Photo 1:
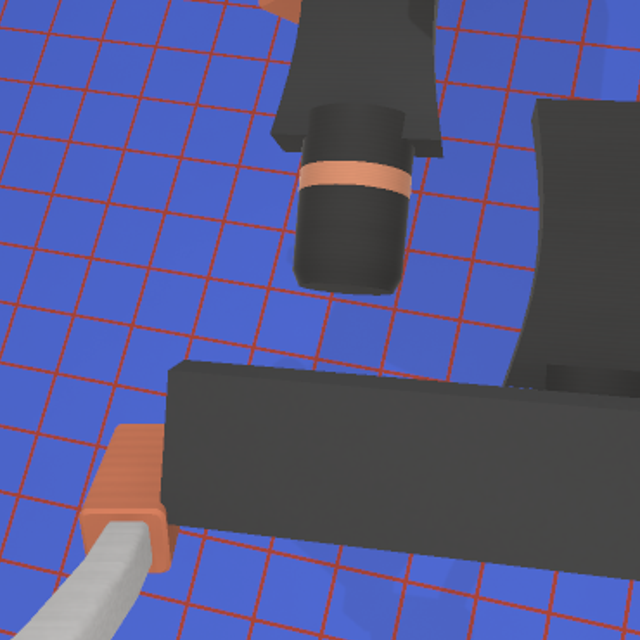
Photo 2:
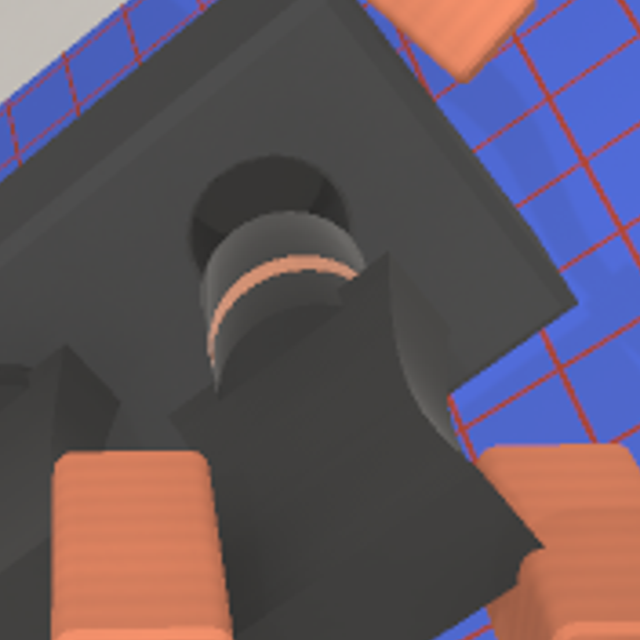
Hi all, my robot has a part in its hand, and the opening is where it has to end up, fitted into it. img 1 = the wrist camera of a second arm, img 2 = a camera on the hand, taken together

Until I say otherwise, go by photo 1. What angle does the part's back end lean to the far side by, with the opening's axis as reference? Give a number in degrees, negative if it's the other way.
0
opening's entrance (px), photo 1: [338, 372]
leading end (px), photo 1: [345, 289]
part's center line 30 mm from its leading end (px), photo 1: [367, 42]
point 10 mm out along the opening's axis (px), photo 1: [345, 293]
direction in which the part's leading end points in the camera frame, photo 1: [-0.08, 0.99, 0.12]
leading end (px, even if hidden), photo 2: [282, 282]
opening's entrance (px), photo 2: [270, 236]
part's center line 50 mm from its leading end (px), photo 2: [369, 606]
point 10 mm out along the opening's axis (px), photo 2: [281, 279]
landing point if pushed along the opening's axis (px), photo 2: [270, 236]
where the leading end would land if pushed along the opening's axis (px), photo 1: [338, 372]
